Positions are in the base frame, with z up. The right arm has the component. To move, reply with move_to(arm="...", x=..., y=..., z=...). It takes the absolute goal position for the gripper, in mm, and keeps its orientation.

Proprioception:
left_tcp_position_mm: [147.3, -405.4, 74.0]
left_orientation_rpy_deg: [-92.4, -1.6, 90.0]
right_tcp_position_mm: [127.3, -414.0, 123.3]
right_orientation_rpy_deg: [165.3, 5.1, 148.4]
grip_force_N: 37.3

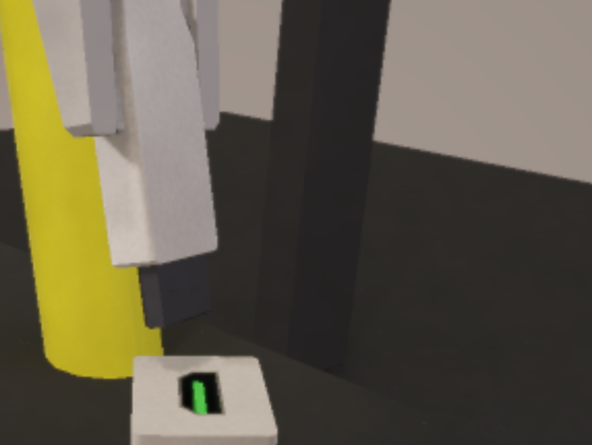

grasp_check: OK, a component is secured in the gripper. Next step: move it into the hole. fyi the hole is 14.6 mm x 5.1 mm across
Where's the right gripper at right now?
[127.3, -414.0, 123.3]
